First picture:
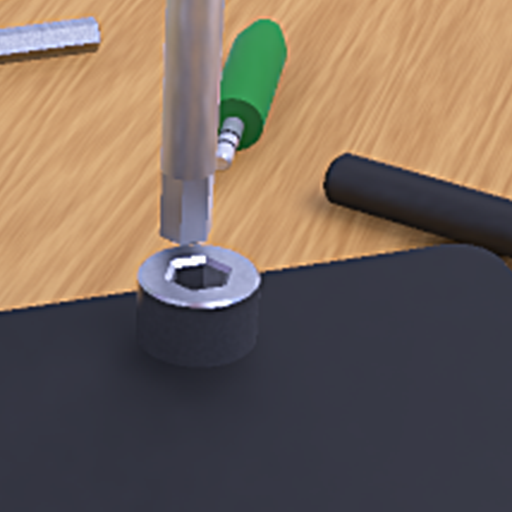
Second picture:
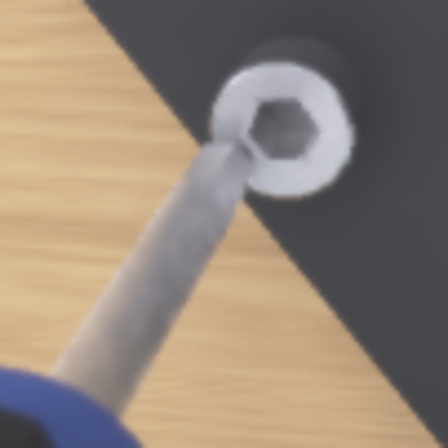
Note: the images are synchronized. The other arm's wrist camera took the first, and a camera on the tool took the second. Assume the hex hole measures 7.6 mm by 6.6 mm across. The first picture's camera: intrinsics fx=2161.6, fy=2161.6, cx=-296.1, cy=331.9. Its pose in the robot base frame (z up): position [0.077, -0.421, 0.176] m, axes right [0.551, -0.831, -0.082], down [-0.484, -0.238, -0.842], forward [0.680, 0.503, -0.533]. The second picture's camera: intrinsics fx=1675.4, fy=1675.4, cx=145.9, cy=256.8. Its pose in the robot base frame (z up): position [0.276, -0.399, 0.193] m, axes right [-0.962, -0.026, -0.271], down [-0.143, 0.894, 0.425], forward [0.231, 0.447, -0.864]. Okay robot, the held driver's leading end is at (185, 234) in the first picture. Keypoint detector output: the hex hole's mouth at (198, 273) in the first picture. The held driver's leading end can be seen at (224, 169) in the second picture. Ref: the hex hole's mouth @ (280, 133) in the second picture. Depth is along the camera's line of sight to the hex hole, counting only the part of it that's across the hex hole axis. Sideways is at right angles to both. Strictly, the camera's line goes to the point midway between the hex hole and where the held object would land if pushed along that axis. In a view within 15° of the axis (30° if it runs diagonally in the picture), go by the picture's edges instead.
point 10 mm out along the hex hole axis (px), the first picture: (201, 205)
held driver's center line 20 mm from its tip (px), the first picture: (191, 97)
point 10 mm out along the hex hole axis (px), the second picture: (260, 168)
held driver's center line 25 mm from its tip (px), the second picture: (164, 268)
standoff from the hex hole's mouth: 1.8 mm
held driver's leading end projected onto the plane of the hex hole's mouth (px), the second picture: (228, 162)
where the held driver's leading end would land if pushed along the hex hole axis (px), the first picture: (184, 246)

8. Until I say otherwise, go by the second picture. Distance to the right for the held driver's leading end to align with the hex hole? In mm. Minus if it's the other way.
3.3

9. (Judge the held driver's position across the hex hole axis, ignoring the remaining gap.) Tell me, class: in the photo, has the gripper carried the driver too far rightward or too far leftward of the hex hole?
It has carried it too far leftward.

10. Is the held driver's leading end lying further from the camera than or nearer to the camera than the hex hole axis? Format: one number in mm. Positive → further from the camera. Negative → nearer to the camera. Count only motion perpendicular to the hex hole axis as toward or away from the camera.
6.2

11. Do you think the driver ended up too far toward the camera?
No

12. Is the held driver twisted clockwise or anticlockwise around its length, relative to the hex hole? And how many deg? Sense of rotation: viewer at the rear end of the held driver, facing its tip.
0°
